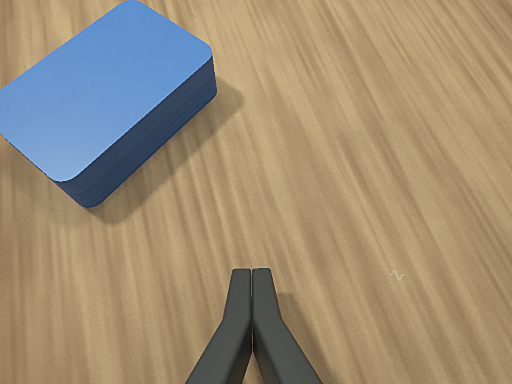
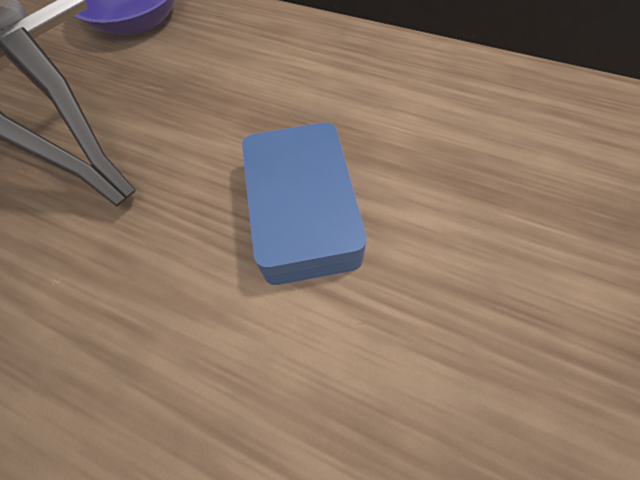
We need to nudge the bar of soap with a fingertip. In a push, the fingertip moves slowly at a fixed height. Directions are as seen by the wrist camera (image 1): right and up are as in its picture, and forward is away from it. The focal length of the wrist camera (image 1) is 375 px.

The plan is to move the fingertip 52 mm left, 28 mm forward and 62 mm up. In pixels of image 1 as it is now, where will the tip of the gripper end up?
(130, 123)

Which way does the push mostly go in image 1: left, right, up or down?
up

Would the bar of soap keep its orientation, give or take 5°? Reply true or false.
true
